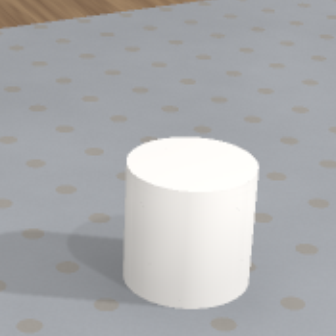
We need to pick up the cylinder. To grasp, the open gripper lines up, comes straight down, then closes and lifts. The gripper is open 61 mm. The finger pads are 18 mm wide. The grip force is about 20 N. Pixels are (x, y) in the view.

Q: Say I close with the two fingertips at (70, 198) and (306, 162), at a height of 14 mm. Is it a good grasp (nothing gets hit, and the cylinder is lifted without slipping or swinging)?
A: No.
